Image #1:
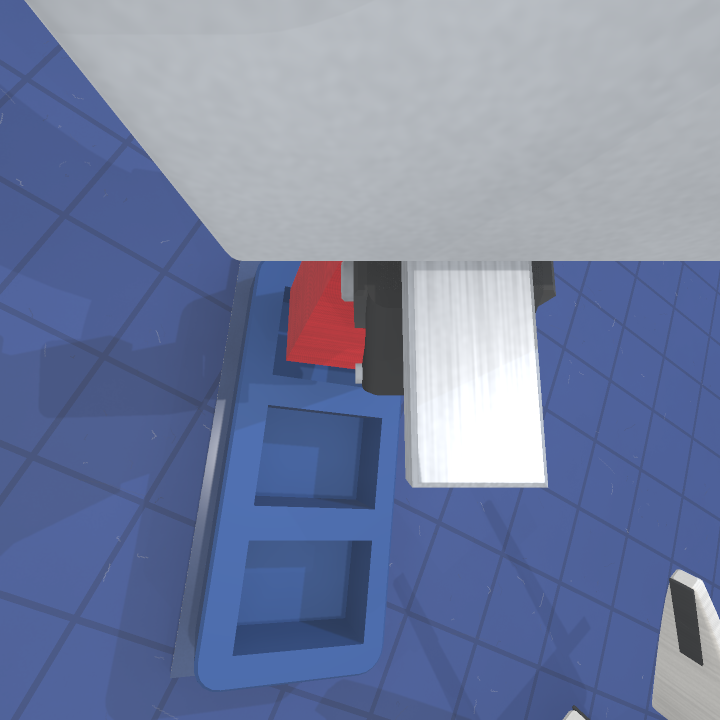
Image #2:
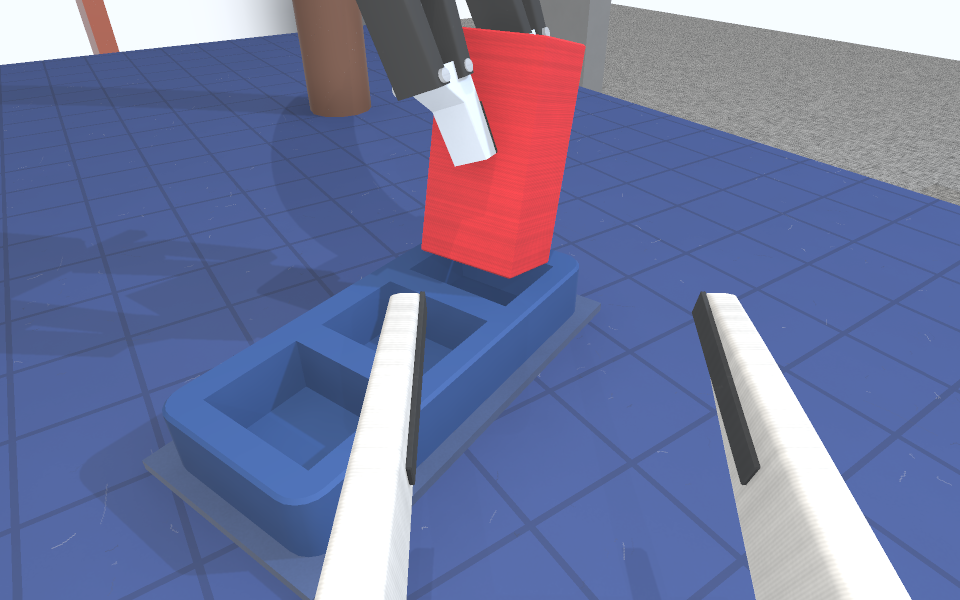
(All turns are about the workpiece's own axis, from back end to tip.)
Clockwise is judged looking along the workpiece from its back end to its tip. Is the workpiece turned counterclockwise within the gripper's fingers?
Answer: No
